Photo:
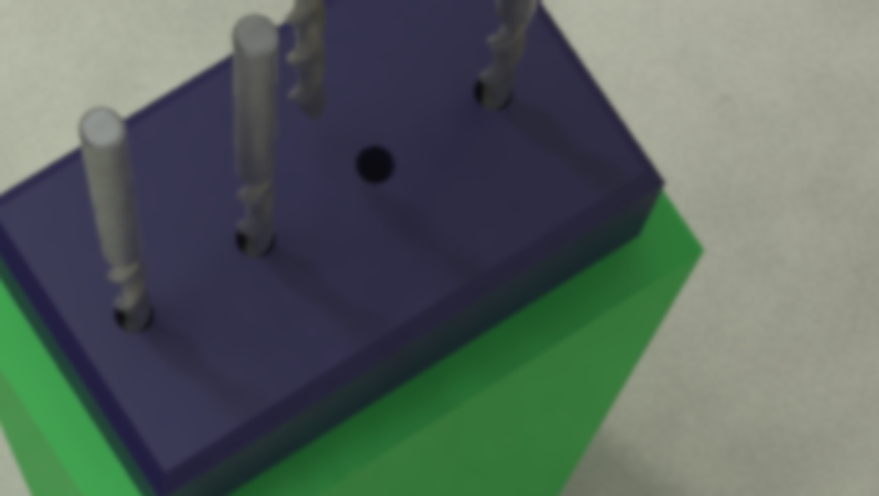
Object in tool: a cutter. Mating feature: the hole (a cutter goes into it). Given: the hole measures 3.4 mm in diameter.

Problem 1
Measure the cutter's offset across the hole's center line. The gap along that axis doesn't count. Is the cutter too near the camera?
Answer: No
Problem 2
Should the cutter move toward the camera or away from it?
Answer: toward
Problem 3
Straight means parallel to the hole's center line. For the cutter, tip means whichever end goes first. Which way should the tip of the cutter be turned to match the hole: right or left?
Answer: Left
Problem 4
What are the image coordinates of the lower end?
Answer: (307, 105)
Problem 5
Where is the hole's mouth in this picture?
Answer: (375, 164)
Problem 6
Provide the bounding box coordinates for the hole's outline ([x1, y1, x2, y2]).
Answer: [355, 145, 395, 183]
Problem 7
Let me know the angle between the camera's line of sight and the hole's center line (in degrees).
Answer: 20
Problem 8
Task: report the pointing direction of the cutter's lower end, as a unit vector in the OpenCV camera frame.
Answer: [-0.01, 0.14, 0.99]
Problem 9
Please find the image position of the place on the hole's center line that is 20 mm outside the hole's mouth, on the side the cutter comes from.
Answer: (387, 75)
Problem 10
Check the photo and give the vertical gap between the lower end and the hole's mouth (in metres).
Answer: 0.0082
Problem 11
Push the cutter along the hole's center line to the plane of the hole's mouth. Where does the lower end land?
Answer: (305, 140)
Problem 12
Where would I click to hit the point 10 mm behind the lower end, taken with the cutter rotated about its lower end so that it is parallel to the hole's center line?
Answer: (310, 58)
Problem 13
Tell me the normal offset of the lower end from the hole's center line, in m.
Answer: 0.0063
